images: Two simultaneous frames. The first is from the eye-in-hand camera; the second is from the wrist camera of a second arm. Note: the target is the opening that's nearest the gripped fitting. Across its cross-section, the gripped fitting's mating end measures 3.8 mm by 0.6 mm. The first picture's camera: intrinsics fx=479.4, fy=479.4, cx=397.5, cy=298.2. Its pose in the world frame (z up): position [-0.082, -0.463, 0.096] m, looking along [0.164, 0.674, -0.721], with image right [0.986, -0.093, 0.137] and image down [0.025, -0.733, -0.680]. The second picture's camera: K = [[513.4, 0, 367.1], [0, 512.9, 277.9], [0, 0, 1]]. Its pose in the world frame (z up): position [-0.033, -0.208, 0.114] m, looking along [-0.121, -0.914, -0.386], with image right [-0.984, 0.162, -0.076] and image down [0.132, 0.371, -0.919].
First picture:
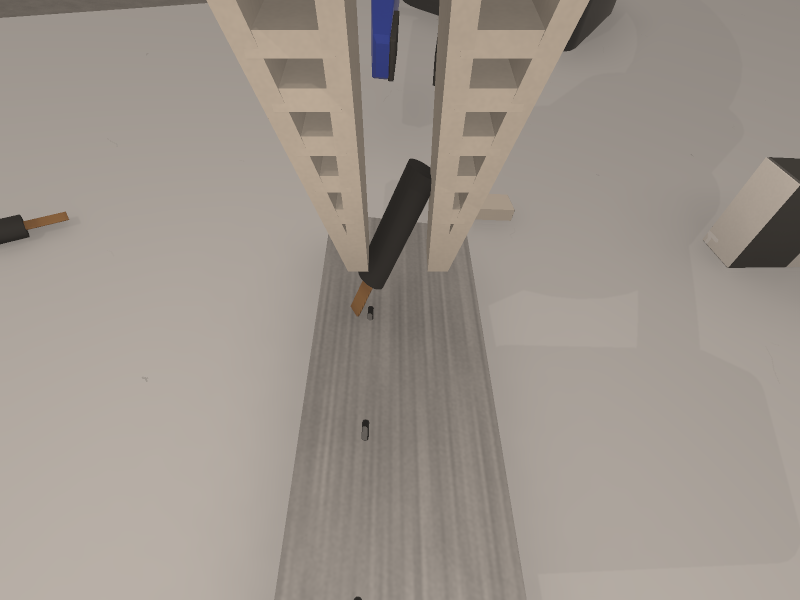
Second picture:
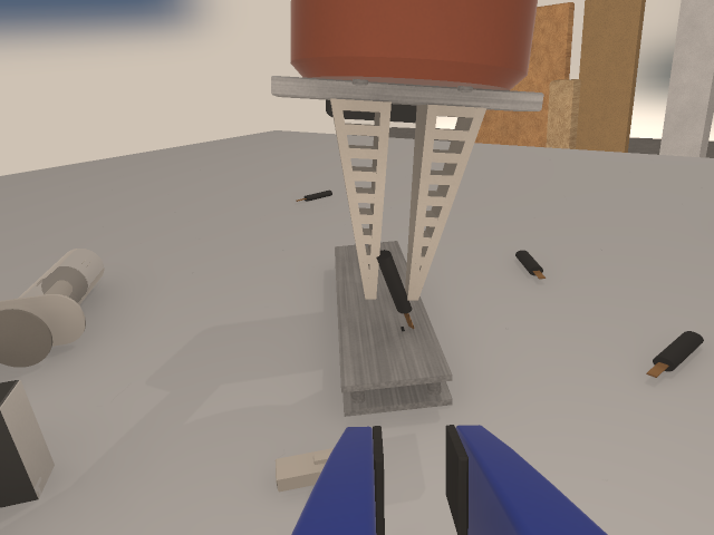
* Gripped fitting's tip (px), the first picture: (354, 311)
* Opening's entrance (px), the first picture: (370, 313)
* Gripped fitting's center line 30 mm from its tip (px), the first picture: (408, 200)
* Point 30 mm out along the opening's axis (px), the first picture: (386, 207)
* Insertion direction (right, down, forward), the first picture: [-0.14, 0.68, 0.72]
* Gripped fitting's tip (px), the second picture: (411, 327)
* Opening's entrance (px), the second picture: (402, 329)
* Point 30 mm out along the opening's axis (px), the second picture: (398, 260)
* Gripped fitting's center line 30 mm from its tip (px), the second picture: (388, 269)
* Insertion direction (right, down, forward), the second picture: [0.08, 0.92, 0.39]
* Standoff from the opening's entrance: 0.3 mm
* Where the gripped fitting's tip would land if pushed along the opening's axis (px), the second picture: (411, 327)
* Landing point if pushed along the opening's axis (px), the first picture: (354, 312)

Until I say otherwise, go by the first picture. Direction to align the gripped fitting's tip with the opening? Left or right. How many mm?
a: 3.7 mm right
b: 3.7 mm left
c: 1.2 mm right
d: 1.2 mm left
a

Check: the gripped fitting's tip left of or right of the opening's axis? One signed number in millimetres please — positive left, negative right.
+3.7

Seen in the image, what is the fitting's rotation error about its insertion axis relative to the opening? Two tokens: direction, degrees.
anticlockwise 29

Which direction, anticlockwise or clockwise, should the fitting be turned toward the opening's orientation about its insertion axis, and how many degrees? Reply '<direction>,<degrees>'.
clockwise,29

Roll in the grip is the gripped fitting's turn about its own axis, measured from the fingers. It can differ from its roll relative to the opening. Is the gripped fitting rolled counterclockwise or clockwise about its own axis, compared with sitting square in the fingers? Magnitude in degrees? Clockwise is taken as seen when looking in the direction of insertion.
Counterclockwise, 32°

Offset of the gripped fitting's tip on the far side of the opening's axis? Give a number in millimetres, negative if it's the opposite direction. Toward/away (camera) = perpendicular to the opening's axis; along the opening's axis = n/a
-0.3

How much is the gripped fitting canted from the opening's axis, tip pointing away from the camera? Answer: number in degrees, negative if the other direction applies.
-10

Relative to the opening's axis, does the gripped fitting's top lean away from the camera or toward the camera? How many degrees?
Away, 10°

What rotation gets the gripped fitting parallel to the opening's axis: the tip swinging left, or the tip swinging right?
Right

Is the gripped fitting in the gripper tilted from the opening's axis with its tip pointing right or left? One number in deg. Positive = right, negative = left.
-15

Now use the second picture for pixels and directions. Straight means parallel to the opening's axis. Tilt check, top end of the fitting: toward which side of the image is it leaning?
Left

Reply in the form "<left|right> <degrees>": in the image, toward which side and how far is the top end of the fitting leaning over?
left 15
